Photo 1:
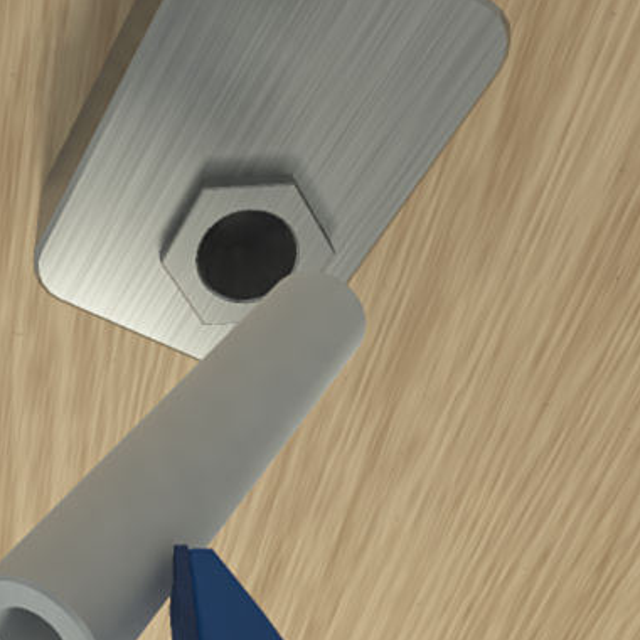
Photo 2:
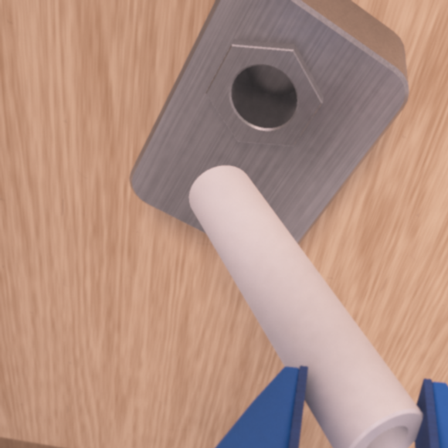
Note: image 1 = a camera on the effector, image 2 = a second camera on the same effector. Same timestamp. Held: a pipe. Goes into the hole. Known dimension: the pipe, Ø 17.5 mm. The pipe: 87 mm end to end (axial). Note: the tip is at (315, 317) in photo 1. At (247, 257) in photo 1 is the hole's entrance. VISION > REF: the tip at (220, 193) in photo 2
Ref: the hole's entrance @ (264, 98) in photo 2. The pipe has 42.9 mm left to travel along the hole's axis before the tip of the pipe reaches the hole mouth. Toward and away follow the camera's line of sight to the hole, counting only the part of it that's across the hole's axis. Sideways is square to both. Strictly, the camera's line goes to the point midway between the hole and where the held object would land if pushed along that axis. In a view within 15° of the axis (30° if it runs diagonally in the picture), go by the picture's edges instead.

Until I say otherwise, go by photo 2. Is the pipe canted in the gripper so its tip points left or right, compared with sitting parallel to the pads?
left
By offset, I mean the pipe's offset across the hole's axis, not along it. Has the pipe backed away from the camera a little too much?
Yes
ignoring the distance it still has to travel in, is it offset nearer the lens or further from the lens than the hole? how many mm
further from the lens, 10.6 mm
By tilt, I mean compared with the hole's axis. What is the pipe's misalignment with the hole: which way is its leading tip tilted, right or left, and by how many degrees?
Left, 30 degrees
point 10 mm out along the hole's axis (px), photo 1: (254, 279)
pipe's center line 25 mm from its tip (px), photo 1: (257, 384)
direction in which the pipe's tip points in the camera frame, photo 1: [0.52, -0.46, 0.72]
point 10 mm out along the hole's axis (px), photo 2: (259, 112)
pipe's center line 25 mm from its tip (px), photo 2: (256, 247)
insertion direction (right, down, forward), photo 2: [0.01, -0.64, 0.77]
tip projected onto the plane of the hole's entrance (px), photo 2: (247, 124)
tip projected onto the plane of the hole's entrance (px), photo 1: (276, 216)
